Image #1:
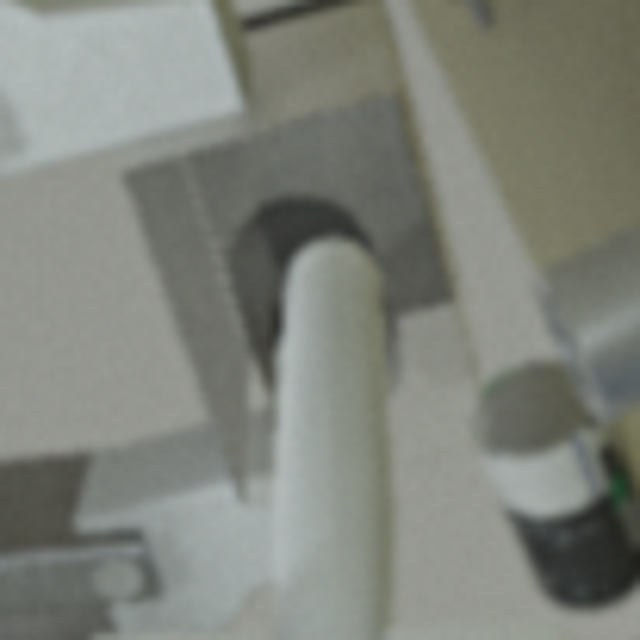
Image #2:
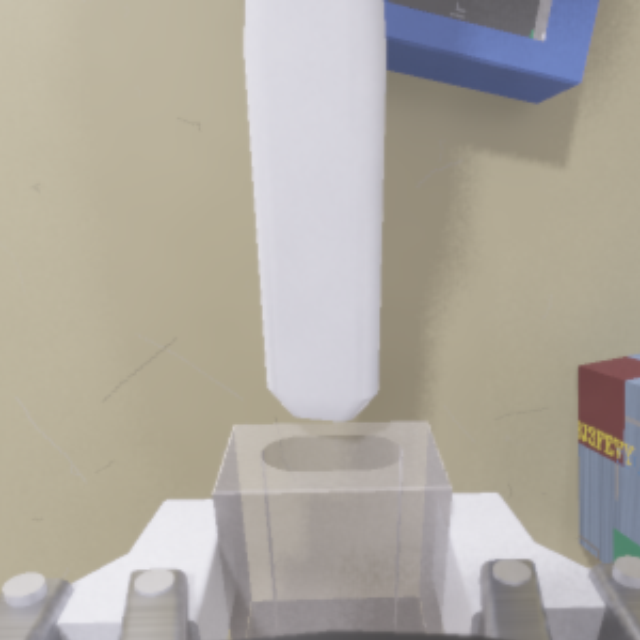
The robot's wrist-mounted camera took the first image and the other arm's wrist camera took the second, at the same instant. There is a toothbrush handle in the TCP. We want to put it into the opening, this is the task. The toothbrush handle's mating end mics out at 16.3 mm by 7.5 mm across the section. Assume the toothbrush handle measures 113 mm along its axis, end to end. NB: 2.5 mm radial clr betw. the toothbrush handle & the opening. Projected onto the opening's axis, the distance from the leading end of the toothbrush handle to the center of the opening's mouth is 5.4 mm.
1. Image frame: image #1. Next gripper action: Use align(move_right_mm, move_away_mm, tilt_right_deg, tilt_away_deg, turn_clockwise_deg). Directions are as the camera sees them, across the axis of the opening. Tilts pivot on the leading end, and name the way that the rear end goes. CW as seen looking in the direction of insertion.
align(-1.7, 1.7, 1, -1, -15)
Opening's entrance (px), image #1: (316,315)
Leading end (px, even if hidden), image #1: (336,319)
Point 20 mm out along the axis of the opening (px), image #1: (318,410)
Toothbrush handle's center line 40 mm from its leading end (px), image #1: (335,551)
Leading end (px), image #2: (323,413)
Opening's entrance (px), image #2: (332,452)
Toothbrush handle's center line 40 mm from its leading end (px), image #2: (316,92)
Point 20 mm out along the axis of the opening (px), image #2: (329,316)
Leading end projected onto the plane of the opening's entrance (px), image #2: (324,446)
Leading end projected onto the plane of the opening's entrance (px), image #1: (335,296)

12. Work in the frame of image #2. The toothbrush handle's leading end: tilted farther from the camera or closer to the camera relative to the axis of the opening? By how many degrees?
Farther, 1°
